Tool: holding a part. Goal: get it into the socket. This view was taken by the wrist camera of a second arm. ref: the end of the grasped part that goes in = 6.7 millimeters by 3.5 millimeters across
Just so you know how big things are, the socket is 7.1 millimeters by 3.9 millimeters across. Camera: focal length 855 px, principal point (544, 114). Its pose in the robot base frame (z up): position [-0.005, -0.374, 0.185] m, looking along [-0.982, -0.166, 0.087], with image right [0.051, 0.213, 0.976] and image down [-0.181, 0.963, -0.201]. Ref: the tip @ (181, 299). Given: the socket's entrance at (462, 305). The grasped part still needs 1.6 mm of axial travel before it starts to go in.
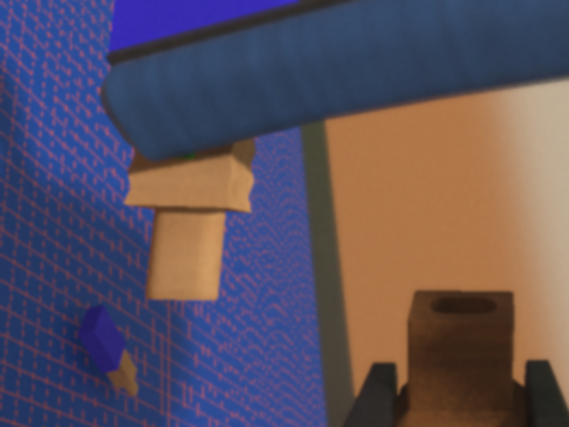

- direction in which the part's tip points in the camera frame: [-0.03, 0.98, -0.18]
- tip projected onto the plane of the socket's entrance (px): (182, 314)

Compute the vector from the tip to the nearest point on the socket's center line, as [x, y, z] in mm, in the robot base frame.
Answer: [-2.6, 5.1, 26.7]

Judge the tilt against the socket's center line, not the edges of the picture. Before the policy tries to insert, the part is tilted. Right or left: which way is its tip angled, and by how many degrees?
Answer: Left, 5 degrees

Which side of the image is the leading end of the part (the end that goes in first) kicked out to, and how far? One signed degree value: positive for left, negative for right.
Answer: 5°

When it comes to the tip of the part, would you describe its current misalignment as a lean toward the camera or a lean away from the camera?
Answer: Toward

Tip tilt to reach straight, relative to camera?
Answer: 22° away from the camera.

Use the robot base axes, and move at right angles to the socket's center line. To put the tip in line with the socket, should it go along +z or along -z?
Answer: +z

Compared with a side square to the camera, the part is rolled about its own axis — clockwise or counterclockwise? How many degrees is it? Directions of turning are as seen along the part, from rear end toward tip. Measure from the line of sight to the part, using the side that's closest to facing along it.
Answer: clockwise, 19 deg

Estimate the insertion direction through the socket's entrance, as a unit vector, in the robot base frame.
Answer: [-0.39, 0.90, -0.21]

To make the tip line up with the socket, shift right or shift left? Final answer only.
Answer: right

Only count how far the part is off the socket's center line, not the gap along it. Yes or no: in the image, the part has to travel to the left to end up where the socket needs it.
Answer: No

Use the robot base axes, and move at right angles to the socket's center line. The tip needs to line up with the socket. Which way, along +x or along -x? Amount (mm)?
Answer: -x, 3 mm

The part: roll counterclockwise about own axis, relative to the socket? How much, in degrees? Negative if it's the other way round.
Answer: 0

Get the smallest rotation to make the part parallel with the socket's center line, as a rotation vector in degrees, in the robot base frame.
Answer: [1, 5, 22]
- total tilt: 23 deg
